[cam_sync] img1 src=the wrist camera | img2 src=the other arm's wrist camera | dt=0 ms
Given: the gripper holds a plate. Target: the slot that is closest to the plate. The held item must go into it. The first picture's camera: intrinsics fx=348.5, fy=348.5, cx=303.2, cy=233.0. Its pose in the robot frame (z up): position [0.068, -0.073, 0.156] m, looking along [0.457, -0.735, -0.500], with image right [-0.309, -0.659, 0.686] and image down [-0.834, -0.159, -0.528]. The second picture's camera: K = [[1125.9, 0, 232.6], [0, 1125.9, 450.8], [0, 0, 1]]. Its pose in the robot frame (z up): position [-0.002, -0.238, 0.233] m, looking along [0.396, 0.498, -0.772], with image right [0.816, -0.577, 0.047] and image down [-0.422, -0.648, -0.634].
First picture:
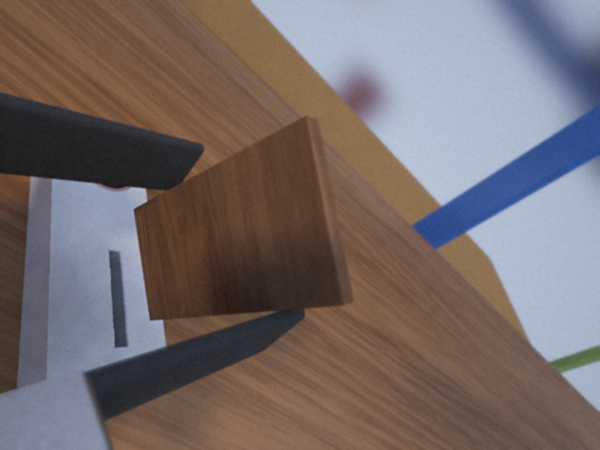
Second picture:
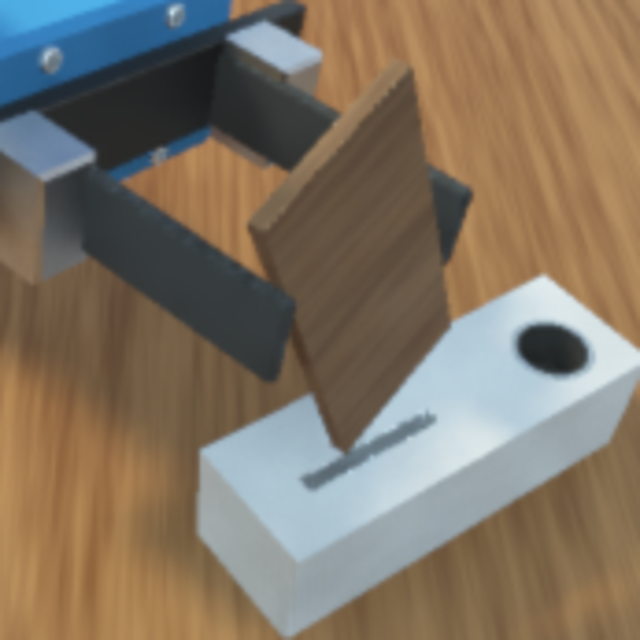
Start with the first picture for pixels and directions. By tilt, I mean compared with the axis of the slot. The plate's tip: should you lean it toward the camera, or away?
toward
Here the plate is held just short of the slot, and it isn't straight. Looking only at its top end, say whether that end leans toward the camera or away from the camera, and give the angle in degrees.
Toward the camera, 16°
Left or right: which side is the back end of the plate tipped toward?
Right
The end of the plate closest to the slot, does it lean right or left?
It leans left.
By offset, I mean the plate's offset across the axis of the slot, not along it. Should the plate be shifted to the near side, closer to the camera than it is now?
Yes
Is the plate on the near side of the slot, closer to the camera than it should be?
No
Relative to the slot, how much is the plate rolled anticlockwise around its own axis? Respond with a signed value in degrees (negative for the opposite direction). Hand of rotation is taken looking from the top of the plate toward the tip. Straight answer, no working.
12
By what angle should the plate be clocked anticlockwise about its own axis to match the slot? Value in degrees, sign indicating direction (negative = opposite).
-12
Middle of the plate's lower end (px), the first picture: [146, 263]
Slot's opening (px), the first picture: [118, 295]
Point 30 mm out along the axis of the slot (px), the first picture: [156, 254]
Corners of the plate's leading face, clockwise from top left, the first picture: [133, 209], [144, 209], [160, 318], [149, 320]
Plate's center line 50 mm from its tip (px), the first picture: [239, 235]
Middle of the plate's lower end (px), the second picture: [392, 386]
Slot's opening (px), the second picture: [370, 448]
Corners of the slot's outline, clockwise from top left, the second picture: [300, 478], [426, 409], [438, 420], [311, 490]
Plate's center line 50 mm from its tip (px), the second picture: [357, 249]
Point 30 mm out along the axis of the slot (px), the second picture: [390, 359]
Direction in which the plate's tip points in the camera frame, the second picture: [0.25, 0.44, 0.86]
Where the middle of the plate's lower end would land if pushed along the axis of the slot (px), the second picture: [378, 448]
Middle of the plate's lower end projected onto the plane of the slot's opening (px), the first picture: [120, 291]
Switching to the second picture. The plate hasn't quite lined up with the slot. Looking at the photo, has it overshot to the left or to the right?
It has overshot to the right.
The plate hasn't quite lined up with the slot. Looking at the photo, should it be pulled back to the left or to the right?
It should be pulled back to the left.
